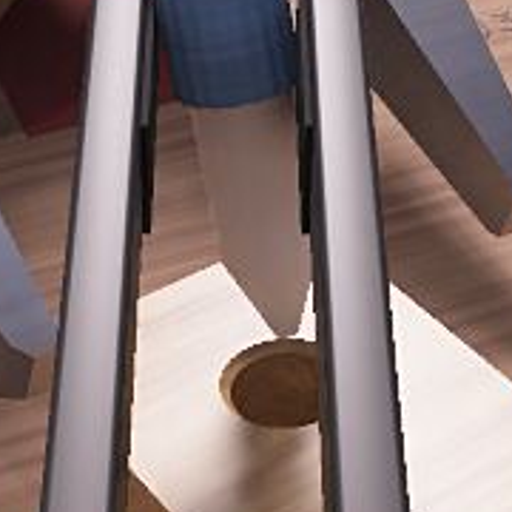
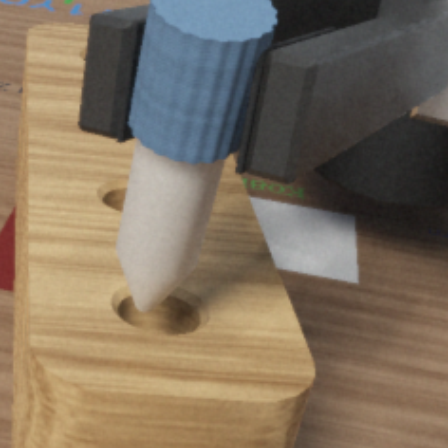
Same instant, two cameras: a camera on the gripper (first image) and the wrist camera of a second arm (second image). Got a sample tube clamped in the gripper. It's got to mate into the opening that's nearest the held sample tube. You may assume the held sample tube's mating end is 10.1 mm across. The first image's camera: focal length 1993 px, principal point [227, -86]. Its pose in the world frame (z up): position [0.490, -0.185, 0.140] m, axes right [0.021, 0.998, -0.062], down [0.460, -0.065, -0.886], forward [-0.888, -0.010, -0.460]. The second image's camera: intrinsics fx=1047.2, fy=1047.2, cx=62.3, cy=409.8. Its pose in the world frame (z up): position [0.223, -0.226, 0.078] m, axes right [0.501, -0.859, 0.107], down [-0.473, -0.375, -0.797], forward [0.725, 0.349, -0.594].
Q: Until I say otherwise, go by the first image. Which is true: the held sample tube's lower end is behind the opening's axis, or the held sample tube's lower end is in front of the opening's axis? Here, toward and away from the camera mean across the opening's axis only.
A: Behind
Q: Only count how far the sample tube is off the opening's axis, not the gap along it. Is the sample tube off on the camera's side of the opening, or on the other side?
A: the other side
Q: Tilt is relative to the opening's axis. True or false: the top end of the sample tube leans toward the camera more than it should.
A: False
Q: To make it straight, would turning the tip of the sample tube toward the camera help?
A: No
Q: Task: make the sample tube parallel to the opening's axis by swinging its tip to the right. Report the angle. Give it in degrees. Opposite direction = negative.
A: -7
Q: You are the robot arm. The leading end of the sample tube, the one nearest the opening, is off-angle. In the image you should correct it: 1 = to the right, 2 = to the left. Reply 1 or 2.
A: 2
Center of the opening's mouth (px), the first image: [286, 381]
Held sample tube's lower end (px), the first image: [286, 332]
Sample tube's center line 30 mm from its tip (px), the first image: [232, 54]
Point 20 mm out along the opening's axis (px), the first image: [275, 216]
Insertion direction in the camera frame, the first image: [0.06, 0.89, 0.46]
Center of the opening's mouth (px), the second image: [160, 307]
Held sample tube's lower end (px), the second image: [144, 305]
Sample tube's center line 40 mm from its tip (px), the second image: [211, 17]
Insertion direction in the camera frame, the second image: [-0.11, 0.80, 0.59]
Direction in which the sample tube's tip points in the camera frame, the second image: [-0.11, 0.64, 0.76]
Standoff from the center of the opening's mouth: 2.4 mm
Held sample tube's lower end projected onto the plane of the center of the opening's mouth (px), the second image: [142, 320]
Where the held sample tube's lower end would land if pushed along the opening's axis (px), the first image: [287, 350]
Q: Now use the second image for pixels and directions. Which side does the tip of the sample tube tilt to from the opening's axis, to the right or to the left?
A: Left
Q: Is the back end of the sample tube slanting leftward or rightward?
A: It slants rightward.
